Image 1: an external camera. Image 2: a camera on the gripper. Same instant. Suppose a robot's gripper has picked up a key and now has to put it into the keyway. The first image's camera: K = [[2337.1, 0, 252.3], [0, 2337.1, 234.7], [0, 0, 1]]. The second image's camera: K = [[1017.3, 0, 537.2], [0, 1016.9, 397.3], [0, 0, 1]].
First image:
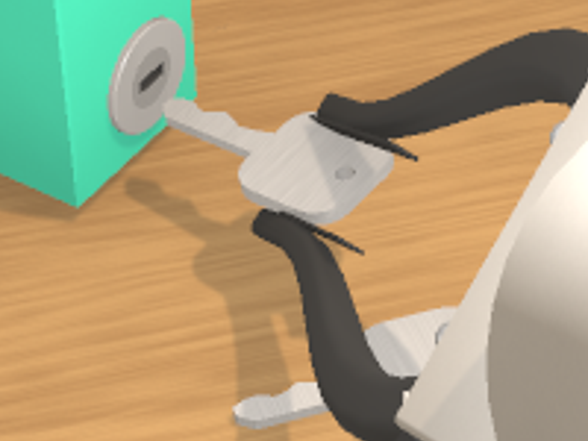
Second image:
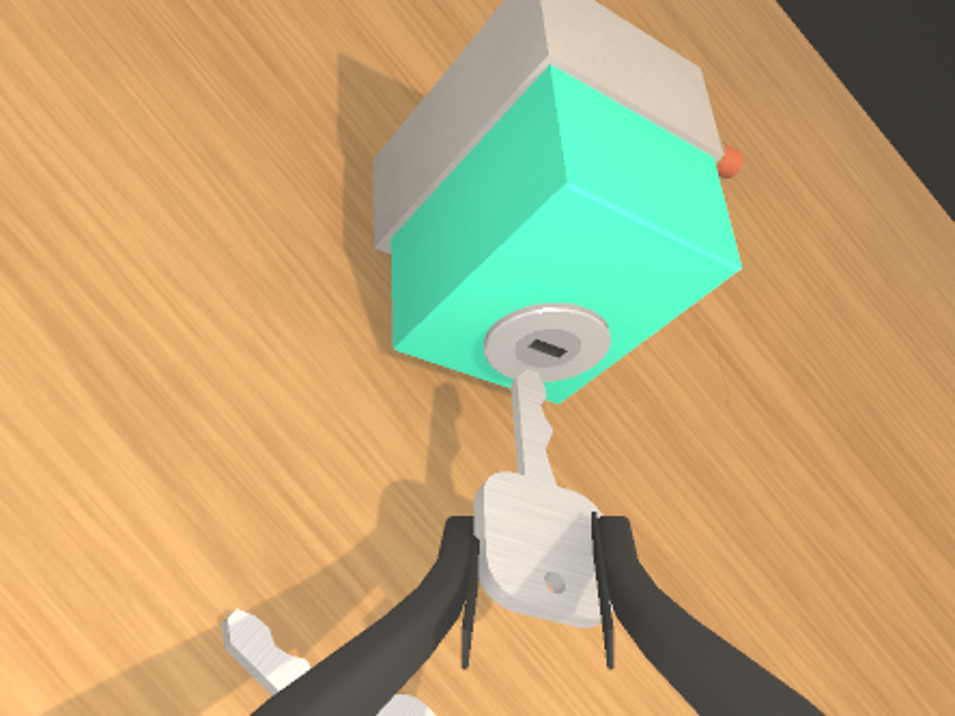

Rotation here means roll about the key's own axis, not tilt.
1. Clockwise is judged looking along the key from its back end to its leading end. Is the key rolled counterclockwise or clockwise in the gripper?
Clockwise
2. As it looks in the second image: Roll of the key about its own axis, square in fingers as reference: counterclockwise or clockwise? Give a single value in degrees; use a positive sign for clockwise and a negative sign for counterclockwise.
+31
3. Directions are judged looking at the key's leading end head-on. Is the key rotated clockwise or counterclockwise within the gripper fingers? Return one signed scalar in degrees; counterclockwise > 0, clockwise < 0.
+31
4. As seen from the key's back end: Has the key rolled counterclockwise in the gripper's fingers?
No
